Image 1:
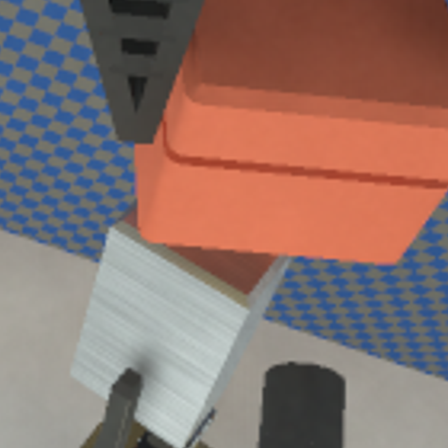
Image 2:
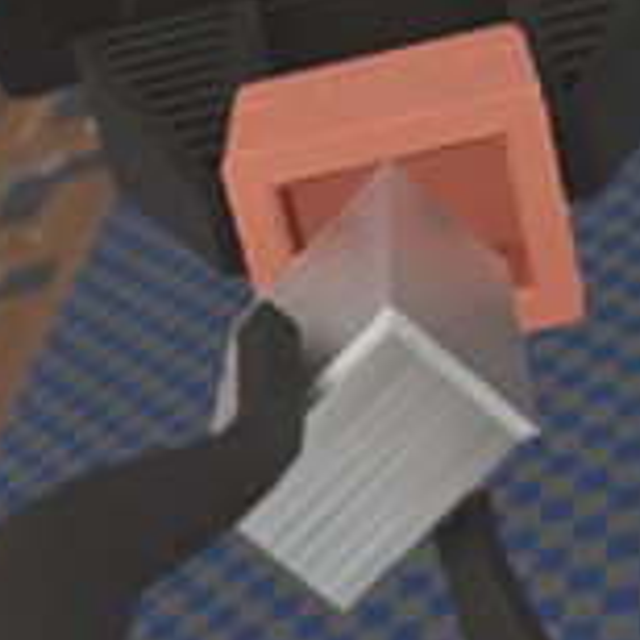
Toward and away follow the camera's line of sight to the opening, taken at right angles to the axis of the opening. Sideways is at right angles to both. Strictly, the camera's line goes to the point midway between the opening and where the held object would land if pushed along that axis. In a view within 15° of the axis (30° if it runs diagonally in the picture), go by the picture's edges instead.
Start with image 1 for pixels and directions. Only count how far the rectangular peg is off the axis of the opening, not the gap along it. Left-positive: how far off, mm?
3.7 mm
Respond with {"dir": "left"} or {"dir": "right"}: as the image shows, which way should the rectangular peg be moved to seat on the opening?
{"dir": "right"}
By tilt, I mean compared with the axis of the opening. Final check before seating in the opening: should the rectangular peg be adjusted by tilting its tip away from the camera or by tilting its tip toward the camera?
It should be adjusted by tilting its tip 3° toward the camera.
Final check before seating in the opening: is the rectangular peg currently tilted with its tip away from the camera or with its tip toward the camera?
It is tilted with its tip 3° away from the camera.
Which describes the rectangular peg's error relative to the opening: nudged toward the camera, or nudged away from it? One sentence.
It's nudged toward the camera.
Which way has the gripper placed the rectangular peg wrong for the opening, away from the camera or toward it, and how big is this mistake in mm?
Toward the camera, 2.1 mm.
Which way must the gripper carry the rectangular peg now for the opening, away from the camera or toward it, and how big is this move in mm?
Away from the camera, 2.1 mm.
